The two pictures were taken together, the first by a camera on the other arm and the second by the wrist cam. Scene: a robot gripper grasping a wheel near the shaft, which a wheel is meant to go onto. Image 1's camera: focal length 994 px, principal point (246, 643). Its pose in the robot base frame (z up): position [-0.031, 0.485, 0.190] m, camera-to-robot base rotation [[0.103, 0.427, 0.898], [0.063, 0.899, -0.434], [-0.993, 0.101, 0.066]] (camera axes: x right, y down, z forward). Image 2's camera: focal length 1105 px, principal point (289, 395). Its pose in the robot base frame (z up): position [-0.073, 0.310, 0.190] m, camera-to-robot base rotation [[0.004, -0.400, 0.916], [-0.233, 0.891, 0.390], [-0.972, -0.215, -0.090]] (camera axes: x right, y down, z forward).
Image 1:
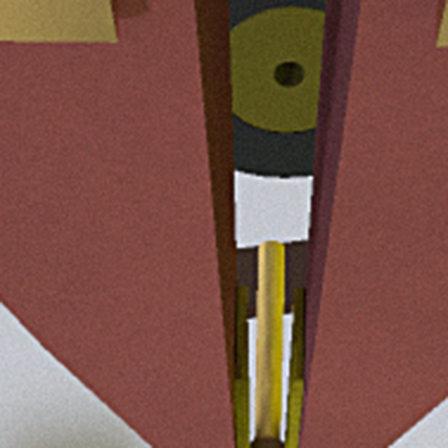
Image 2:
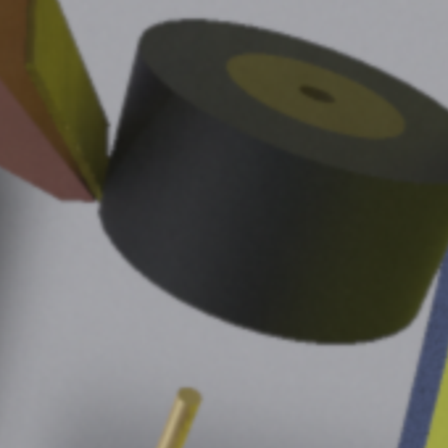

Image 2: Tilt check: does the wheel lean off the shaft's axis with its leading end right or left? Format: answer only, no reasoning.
Right
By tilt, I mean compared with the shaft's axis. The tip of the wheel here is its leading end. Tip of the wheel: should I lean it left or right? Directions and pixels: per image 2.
Left.
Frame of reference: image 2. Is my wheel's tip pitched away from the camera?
No.
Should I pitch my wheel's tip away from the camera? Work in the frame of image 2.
Yes.
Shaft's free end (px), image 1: (271, 247)
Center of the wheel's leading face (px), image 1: (289, 74)
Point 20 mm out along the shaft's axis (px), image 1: (274, 118)
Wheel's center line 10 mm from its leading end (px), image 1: (288, 19)
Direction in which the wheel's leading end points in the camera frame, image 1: [-0.01, 0.96, -0.28]
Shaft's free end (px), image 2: (189, 395)
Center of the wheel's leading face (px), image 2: (262, 252)
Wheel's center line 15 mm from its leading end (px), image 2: (299, 145)
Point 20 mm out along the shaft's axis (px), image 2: (231, 288)
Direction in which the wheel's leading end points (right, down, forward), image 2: [-0.31, 0.79, 0.52]
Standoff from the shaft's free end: 26.9 mm
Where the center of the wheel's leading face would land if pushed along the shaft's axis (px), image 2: (203, 399)
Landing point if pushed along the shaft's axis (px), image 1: (285, 247)
